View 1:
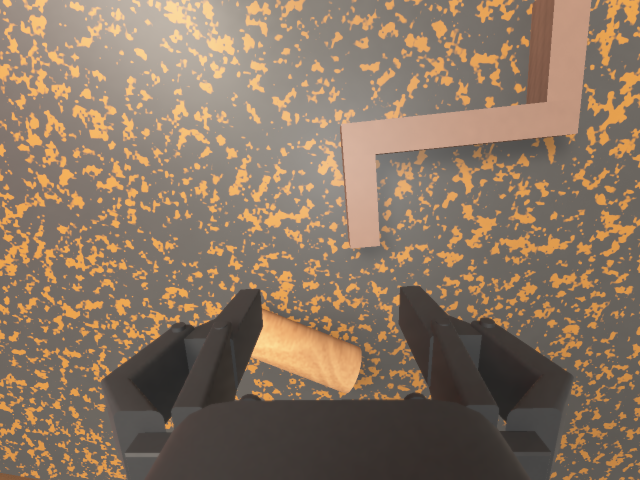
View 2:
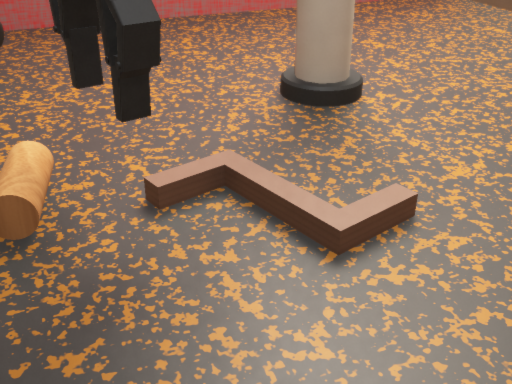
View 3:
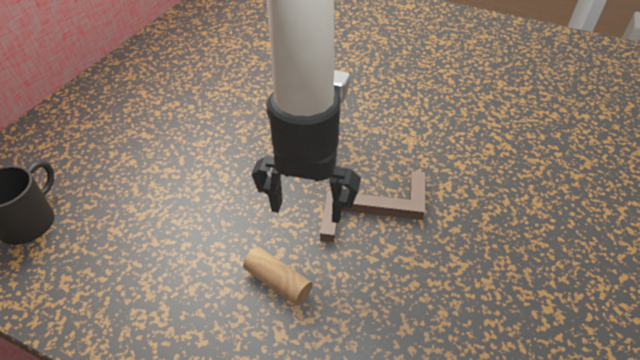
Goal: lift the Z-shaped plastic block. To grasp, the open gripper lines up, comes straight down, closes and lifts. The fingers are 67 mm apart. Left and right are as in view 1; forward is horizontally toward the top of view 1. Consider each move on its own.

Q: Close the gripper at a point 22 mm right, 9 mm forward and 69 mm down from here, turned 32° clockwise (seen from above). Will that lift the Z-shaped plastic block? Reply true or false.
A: false

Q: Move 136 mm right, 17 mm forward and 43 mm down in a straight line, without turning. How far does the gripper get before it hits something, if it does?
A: All the way

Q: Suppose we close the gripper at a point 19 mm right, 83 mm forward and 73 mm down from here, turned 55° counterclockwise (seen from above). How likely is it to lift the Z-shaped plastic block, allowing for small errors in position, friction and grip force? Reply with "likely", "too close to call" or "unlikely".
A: unlikely

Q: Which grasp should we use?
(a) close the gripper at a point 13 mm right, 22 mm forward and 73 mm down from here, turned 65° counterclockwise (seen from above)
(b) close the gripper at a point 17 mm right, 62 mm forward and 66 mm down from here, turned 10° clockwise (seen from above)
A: (b)

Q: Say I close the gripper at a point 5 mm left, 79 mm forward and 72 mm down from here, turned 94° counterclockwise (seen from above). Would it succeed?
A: No

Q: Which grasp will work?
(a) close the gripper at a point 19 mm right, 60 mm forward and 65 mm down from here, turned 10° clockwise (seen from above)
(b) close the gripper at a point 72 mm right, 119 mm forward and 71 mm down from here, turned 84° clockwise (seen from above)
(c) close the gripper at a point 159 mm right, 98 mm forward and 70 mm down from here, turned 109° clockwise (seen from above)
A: (a)

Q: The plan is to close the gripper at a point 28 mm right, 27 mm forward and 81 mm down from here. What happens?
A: A finger hits the table on the way in.

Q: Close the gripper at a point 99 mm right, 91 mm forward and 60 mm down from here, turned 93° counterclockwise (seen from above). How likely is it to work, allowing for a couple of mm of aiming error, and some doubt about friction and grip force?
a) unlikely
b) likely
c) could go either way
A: c
